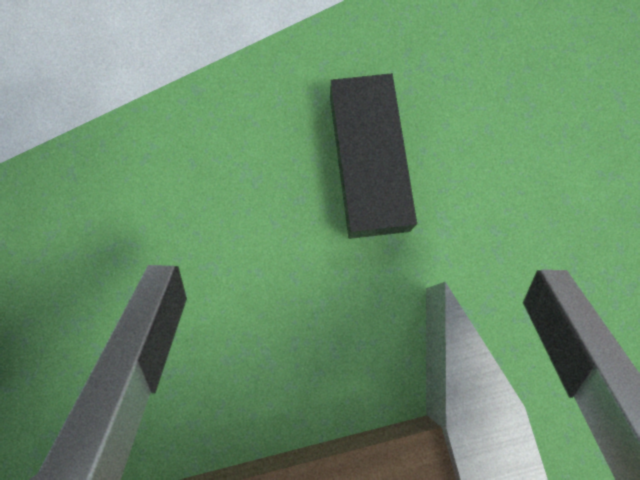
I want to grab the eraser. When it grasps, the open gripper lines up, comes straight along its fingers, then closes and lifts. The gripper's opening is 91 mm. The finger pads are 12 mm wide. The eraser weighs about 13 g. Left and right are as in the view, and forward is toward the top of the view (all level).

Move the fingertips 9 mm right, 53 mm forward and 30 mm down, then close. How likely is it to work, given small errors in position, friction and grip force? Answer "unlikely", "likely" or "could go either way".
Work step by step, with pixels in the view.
Open fingertips: (244, 140) and (500, 143)
Their height above the table: 10 mm
Way in: clear.
The fingers overlap it by 11 mm from their tips.
Width at the pads: 24 mm
Once gripped, the pads press on it about 10° from head-on.
Weight: about 13 g
Center of mass: (370, 156)
The pads can hold that.
Answer: likely

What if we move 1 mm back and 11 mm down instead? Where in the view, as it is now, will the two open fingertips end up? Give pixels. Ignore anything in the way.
(194, 290) and (511, 294)
